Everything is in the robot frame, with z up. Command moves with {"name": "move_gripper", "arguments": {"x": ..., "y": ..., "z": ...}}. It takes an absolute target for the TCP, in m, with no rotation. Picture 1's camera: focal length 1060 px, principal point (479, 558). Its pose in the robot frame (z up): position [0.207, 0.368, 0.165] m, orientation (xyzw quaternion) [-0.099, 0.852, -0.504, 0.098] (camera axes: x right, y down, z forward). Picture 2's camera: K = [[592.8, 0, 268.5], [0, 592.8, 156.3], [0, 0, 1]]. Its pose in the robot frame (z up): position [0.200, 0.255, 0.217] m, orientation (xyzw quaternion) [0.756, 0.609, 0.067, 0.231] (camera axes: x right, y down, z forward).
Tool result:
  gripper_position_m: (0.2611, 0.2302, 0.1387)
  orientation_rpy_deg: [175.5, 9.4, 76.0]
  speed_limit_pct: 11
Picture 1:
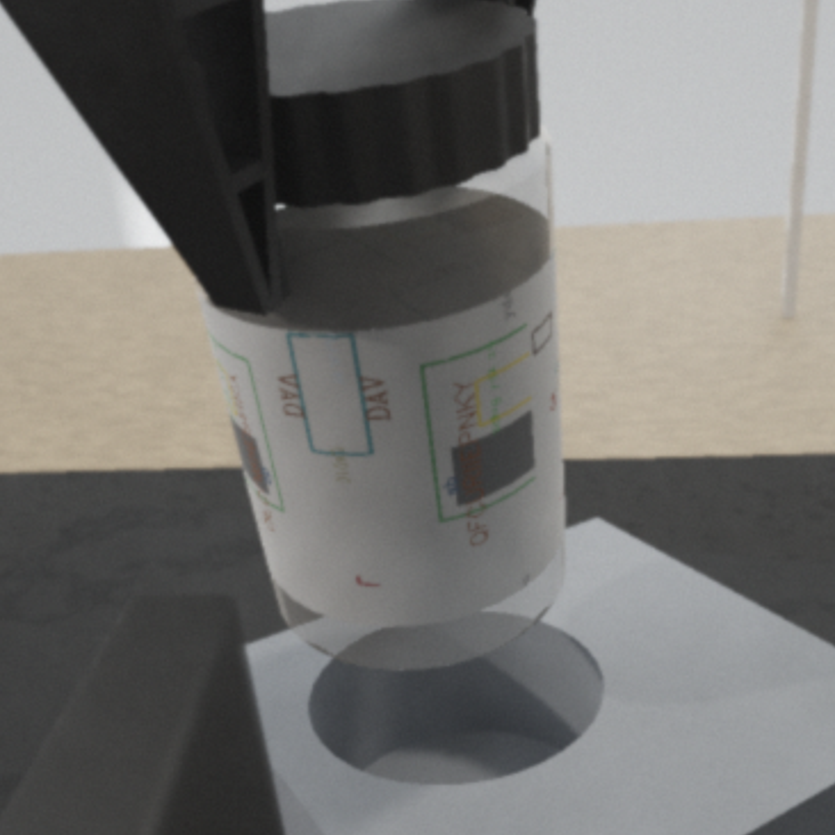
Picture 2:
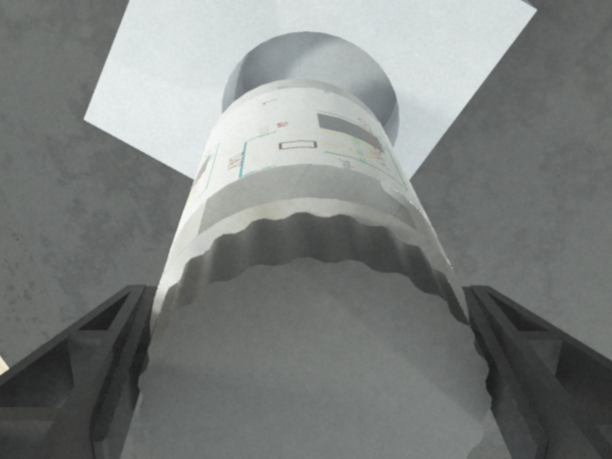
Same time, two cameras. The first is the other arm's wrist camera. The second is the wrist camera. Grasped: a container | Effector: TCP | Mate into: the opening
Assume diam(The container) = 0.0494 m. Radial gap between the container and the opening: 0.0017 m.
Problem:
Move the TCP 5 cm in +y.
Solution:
{"name": "move_gripper", "arguments": {"x": 0.2611, "y": 0.2802, "z": 0.1387}}
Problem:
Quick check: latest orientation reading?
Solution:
[175.5, 9.4, 76.0]
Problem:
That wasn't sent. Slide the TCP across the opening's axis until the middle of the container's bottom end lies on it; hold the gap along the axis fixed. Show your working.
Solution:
Now at (0.2611, 0.2302, 0.1387)
Move by (-0.0047, 0.0014, 0.0000)
x: 0.2611 - 0.0047 = 0.2564
y: 0.2302 + 0.0014 = 0.2316
z: 0.1387 + 0.0000 = 0.1387
Answer: {"name": "move_gripper", "arguments": {"x": 0.2564, "y": 0.2316, "z": 0.1387}}
